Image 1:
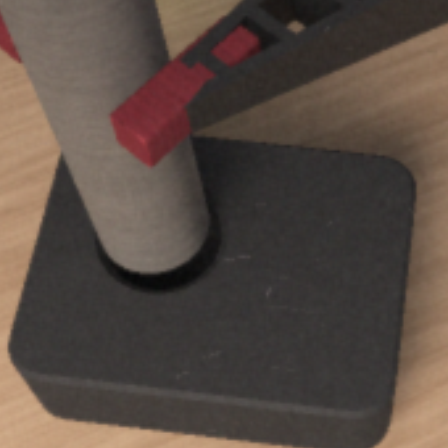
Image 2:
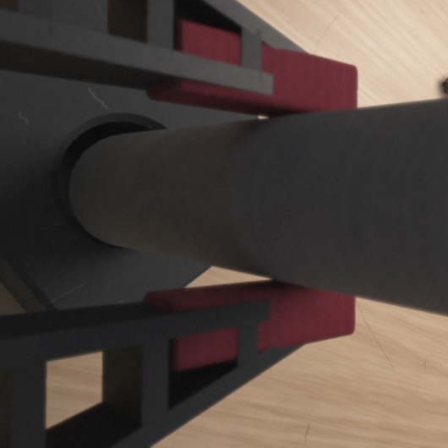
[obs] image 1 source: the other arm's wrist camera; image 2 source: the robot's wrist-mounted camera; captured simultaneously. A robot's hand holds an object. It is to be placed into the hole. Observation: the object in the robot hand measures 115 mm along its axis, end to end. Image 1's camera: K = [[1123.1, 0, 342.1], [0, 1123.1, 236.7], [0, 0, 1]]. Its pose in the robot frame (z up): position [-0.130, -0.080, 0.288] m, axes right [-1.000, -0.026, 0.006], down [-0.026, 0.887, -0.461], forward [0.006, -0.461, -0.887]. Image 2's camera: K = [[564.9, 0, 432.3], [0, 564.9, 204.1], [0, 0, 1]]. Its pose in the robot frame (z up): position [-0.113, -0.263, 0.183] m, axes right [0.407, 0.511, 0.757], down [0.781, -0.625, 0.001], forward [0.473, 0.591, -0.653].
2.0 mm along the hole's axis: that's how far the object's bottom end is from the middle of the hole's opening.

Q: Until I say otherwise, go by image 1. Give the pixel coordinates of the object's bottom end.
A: (154, 223)
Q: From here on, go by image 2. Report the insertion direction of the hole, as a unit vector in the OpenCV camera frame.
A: [-0.76, 0.00, 0.65]
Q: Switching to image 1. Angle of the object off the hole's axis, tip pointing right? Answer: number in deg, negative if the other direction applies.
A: 1
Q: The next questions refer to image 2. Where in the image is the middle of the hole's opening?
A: (129, 181)
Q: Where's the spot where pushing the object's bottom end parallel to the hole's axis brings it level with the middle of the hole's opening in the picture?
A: (129, 190)
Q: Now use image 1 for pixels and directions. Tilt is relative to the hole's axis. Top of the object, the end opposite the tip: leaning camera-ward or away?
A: Away
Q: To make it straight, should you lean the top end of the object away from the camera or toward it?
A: toward
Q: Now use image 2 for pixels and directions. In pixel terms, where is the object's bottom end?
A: (132, 190)
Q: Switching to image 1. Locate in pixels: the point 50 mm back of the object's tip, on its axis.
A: (115, 111)
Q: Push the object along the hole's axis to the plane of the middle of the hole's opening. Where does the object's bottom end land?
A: (155, 227)
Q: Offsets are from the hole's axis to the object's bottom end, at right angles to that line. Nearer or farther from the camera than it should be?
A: farther
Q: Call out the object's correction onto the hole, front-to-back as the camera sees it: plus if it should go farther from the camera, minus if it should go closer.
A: -2 mm
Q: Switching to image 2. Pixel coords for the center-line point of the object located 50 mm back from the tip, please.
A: (238, 195)
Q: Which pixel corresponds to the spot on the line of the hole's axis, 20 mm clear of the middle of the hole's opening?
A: (165, 178)
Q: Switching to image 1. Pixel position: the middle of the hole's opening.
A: (162, 233)
